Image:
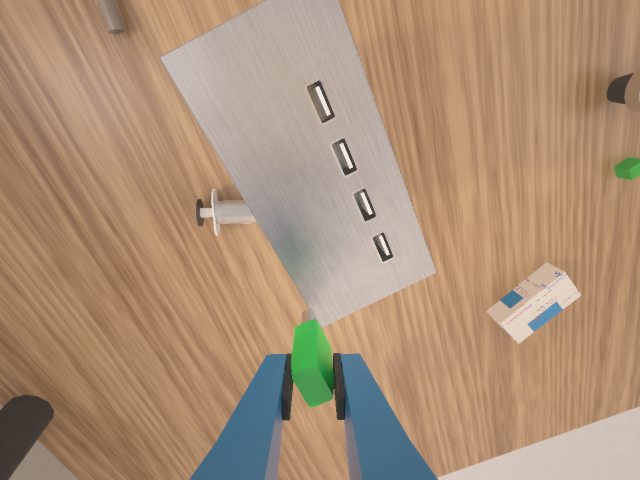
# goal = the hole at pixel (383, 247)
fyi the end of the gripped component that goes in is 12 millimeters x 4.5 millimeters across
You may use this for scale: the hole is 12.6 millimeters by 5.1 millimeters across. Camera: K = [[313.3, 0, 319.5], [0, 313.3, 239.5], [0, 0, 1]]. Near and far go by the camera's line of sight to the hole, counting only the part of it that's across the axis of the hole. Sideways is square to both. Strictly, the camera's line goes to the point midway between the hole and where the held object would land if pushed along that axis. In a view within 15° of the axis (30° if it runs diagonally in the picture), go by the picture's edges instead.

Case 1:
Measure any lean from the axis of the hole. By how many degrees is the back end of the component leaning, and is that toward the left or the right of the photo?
4°, toward the left.
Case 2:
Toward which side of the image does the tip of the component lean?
Right
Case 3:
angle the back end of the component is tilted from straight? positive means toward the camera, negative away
+9°
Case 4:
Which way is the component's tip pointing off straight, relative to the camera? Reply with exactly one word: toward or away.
away
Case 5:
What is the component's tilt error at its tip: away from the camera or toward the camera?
The tip is off by 9° away from the camera.
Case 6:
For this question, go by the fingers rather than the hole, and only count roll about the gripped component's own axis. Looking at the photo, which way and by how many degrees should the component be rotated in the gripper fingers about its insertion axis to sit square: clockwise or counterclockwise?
clockwise, 26°
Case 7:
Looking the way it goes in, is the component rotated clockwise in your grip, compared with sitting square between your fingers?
No
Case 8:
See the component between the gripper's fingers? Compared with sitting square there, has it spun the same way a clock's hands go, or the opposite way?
It has spun the opposite way to a clock's hands, by 26°.
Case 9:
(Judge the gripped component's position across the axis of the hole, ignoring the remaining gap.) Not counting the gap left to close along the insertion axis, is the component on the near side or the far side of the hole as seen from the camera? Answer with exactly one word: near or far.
far
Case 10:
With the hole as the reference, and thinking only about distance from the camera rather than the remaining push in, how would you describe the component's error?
Further from the camera than the target
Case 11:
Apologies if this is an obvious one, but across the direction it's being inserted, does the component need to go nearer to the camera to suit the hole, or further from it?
nearer
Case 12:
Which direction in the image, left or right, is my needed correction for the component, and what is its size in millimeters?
Right, 38.7 mm
